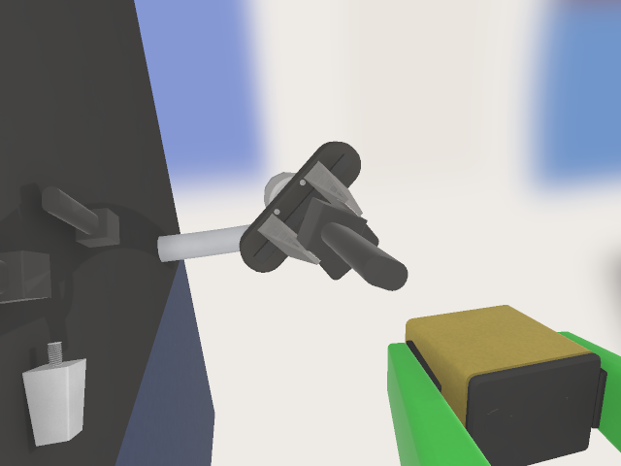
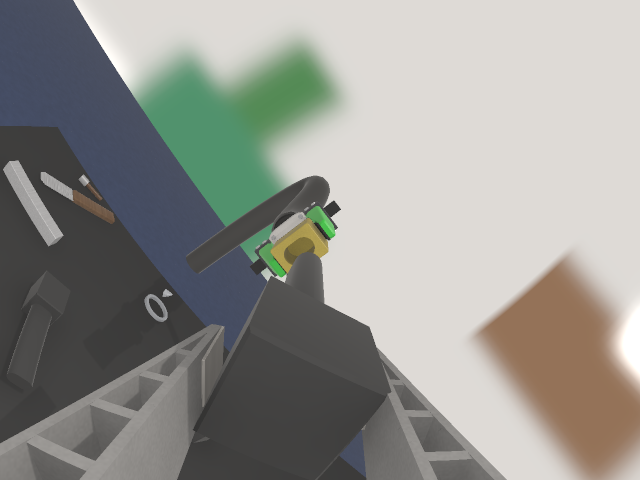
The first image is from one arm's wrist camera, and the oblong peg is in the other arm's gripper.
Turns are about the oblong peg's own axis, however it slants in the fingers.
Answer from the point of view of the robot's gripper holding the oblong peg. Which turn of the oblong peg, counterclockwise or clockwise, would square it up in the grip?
Counterclockwise
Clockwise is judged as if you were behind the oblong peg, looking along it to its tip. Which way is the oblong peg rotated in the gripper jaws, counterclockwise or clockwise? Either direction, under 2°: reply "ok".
Clockwise
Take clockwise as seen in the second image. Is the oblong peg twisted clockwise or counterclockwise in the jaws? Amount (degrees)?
Clockwise, 21°
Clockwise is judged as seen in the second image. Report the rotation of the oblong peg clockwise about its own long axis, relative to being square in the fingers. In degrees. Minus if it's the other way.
21
